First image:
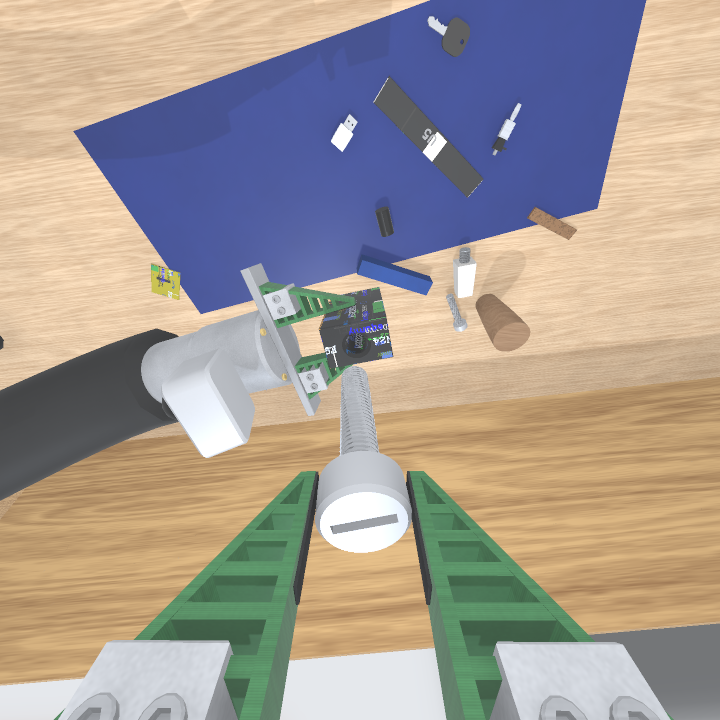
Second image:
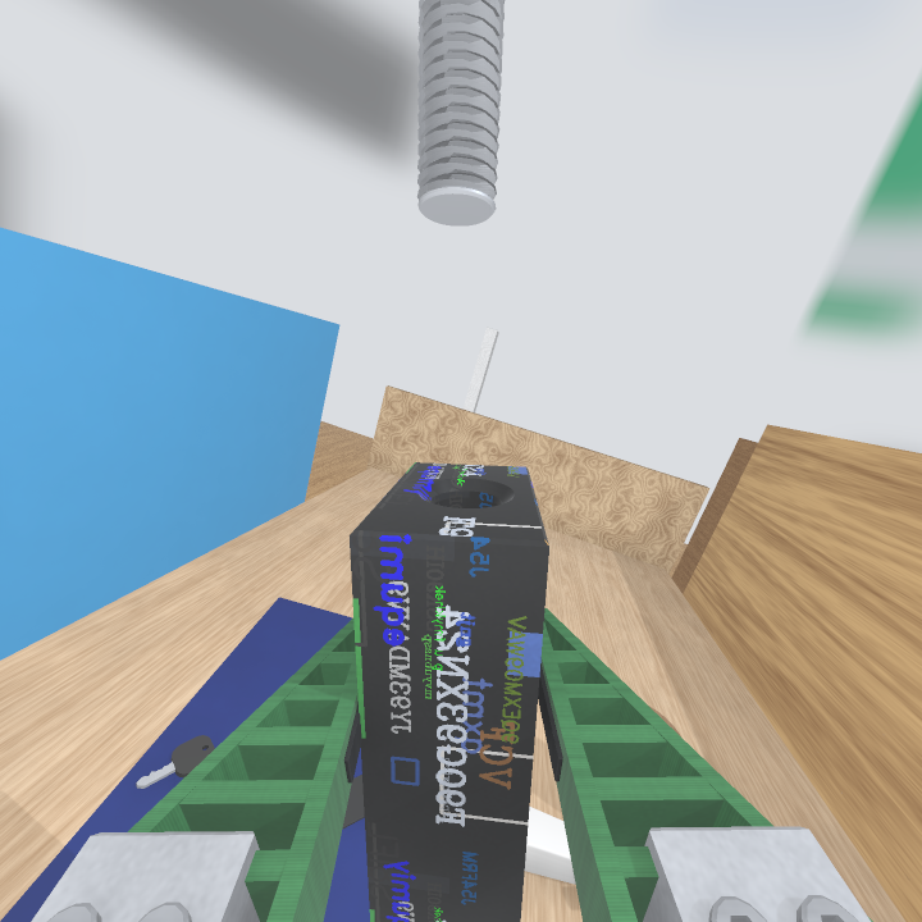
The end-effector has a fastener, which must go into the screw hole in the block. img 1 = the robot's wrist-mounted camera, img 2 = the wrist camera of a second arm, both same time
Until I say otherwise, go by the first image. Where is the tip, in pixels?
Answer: (354, 377)
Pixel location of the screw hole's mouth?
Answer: (356, 345)
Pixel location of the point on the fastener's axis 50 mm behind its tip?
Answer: (359, 456)
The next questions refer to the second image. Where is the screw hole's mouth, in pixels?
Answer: (466, 491)
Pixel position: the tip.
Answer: (456, 211)
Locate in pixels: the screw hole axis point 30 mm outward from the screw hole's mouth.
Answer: (470, 310)
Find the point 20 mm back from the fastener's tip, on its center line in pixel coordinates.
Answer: (460, 55)
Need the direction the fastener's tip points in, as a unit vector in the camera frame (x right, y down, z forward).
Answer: [-0.03, 0.98, 0.18]
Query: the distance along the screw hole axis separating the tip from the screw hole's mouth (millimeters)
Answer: 44.0 mm
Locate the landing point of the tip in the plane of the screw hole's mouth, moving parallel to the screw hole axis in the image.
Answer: (453, 490)
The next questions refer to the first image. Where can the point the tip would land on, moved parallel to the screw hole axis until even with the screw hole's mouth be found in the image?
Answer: (356, 341)
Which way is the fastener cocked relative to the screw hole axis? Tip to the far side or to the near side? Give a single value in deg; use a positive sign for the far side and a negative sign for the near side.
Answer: 0.5
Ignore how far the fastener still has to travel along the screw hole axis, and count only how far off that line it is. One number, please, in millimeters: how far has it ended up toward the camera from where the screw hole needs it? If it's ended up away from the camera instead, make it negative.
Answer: +2.4 mm
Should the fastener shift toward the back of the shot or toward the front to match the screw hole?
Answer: Toward the back
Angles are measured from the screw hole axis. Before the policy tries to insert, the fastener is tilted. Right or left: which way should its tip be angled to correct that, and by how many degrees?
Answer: Right, 3.2 degrees
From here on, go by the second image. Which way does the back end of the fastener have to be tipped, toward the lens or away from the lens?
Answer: Toward the lens
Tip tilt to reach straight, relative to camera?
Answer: 3.2° away from the camera.
